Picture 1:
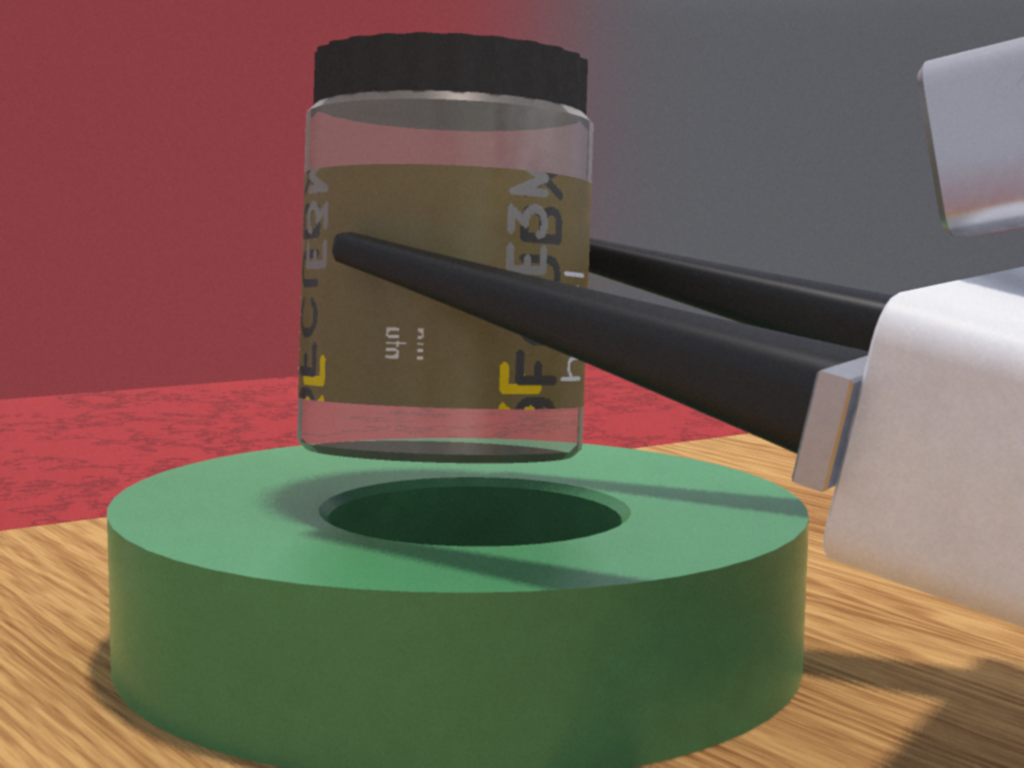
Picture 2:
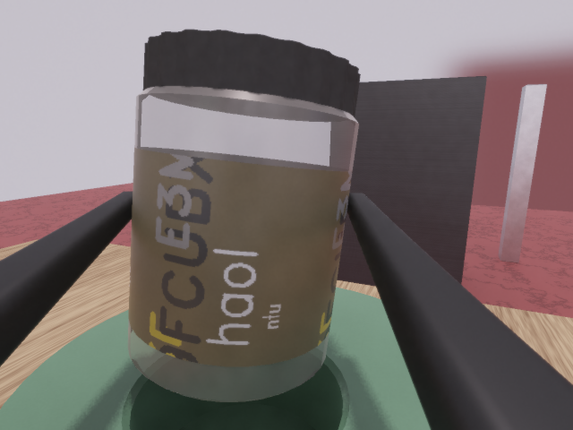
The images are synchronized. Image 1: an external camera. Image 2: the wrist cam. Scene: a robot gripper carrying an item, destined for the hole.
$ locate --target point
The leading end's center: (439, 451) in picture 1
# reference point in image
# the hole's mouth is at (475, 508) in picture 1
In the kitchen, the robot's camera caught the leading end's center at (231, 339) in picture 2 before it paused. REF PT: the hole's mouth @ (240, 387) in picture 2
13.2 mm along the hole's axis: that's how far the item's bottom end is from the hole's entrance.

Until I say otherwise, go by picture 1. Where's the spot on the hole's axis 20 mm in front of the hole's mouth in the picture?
(475, 422)
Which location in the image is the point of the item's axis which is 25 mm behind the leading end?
(443, 342)
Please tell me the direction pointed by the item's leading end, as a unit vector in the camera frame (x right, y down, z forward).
[-0.03, 1.00, 0.03]
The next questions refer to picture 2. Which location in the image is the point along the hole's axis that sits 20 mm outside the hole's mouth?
(239, 333)
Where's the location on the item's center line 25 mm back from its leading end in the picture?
(237, 270)
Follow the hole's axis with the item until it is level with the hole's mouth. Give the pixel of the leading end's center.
(232, 373)
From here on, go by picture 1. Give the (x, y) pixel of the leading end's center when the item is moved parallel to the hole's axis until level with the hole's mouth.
(439, 507)
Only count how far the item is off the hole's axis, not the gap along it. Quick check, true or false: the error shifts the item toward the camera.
False
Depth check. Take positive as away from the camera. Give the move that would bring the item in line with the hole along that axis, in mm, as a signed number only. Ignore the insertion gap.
-0.9
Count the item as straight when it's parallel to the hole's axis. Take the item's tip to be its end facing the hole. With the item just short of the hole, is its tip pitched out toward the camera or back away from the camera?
Out toward the camera
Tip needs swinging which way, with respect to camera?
Away from the camera.
